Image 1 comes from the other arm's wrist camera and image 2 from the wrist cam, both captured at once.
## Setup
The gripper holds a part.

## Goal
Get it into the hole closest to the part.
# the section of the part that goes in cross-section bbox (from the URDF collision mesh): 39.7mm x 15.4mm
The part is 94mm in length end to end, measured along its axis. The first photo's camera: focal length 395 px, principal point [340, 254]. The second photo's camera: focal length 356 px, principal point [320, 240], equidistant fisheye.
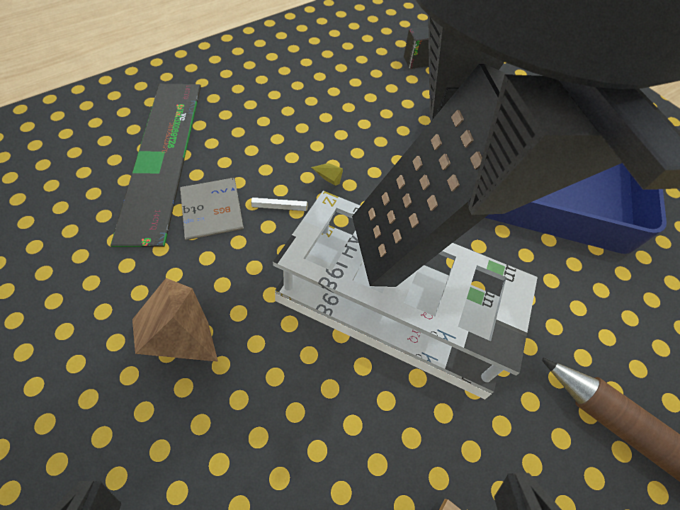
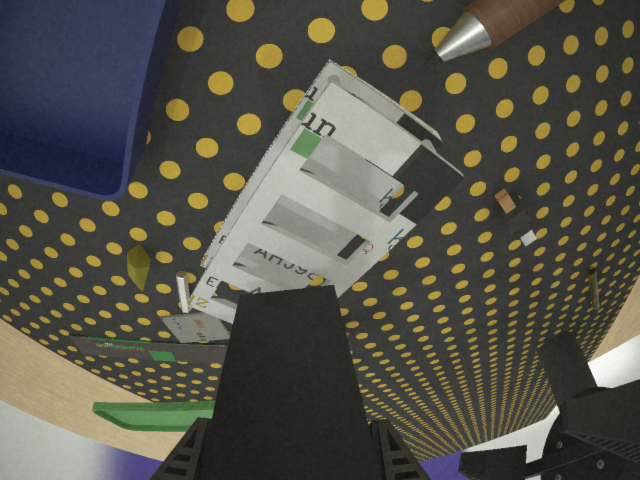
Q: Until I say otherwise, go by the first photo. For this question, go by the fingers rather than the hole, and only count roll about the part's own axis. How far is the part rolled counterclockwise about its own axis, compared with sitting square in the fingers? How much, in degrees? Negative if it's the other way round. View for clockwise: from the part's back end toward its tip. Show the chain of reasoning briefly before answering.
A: Across its tip, its midline runs from [364, 220] to [381, 285]
Square in the fingers, that would run from [366, 220] to [379, 285]
So it's rolled about 5° counterclockwise
Answer: 5
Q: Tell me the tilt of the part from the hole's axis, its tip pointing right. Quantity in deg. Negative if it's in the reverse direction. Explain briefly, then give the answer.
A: Tip at [372, 251]
50 mm back along its center line: [435, 190]
If it were straight, that would be at [392, 178]
The difference has a component of 45.0 px right
At about 2.5 px/mm, that's 45.0 / 2.5 = 18.0 mm
Its back end leans asin(18.0 / 50) = 21° that way, so its tip points left
Answer: -21
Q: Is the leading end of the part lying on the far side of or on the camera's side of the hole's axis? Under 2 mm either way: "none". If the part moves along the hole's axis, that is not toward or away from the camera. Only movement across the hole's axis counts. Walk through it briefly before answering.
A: The first photo: tip at [372, 251], hole at [381, 257]
The second photo: tip at [288, 304], hole at [281, 273]
Let g be the gap along the axis, d the offset away from the first photo's camera, and s the offset to the right in the first photo
s ≈ -5.4 mm
In the first photo it looks 1.5 mm out along the axis: 0.6 g + 0.8 d + 0.02 s = 1.5
In the second photo it looks 12.8 mm out along the axis: 0.73 g - 0.19 d - 0.65 s = 12.8
Solving: g = 11.1 mm, d = -6.3 mm
Answer: Camera's side
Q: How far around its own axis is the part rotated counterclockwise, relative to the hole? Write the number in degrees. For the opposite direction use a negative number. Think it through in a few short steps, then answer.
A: Across its tip, its midline runs from [364, 220] to [381, 285]
Matched to the hole, that would run from [384, 228] to [359, 277]
So it's rolled about 38° counterclockwise
Answer: 38
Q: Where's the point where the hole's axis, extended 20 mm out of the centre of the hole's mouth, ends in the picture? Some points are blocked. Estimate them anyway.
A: [388, 234]
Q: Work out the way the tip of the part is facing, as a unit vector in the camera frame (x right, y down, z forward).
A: [-0.45, 0.49, 0.74]
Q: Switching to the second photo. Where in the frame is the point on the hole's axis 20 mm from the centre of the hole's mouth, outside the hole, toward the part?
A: [277, 310]
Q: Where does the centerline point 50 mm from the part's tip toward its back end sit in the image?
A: [289, 385]
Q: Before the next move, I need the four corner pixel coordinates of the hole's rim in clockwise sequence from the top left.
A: [247, 242], [331, 281], [311, 300], [231, 265]
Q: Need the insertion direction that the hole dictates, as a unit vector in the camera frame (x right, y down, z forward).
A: [0.01, -0.66, 0.75]
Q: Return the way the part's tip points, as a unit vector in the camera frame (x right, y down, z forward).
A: [-0.08, -0.35, 0.93]
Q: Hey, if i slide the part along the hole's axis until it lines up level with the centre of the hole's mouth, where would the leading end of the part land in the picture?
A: [290, 285]
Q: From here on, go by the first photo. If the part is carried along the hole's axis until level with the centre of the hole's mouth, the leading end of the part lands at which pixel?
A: [369, 263]
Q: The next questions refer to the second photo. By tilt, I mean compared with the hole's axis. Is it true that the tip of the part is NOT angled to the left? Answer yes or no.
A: no
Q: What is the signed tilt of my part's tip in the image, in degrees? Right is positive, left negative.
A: -2°
